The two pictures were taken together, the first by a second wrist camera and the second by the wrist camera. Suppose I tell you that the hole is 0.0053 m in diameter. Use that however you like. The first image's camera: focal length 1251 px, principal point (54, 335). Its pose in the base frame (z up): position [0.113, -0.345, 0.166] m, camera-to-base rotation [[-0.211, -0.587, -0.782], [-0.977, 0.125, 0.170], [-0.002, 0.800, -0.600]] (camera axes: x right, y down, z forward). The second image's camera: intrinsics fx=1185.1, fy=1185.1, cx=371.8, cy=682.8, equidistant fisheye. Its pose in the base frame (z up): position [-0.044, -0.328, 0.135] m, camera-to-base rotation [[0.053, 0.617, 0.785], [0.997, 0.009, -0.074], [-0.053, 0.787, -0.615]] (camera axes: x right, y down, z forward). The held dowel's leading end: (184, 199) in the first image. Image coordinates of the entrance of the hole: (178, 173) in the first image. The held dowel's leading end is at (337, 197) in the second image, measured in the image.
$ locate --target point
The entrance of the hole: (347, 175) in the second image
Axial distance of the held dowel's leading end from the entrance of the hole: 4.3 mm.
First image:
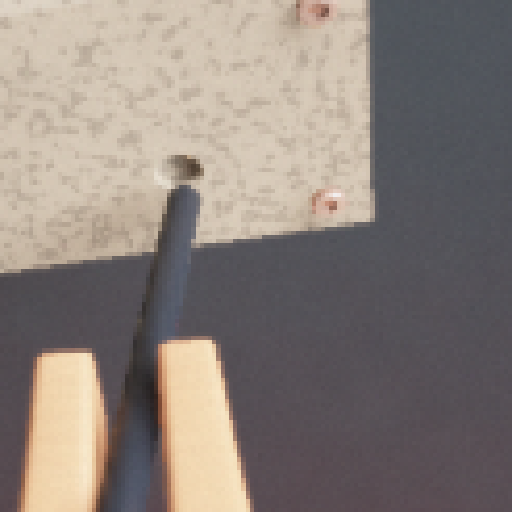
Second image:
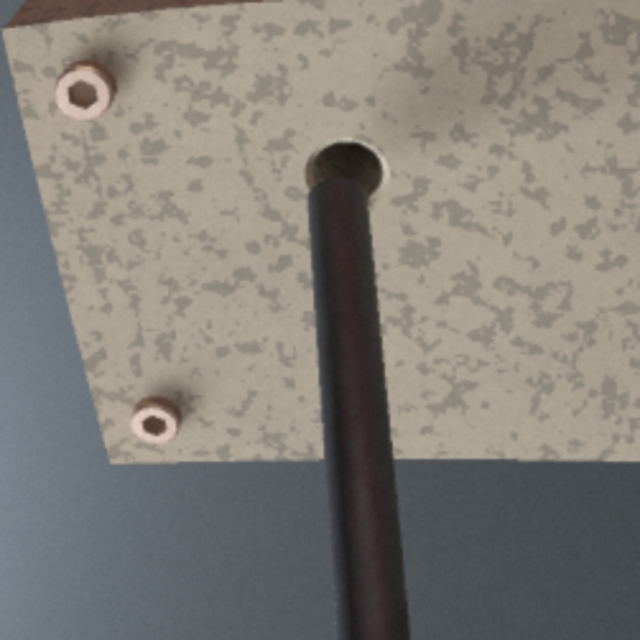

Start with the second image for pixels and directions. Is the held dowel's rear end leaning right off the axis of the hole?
Yes
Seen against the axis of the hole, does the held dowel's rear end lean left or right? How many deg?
10° right
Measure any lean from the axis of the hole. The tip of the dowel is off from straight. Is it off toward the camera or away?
toward
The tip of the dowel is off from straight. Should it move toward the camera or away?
away
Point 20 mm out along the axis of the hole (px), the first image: (188, 297)
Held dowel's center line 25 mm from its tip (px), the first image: (161, 306)
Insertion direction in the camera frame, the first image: [0.00, -0.80, 0.60]
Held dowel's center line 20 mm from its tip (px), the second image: (357, 437)
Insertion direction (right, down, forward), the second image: [0.05, -0.79, 0.61]
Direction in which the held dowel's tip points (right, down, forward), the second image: [-0.08, -0.95, 0.30]
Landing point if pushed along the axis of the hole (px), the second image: (341, 170)
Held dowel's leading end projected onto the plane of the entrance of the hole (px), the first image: (182, 174)
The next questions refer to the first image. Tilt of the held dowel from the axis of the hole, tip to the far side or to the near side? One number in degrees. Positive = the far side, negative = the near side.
20
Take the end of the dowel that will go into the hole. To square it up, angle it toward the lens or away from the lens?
Toward the lens
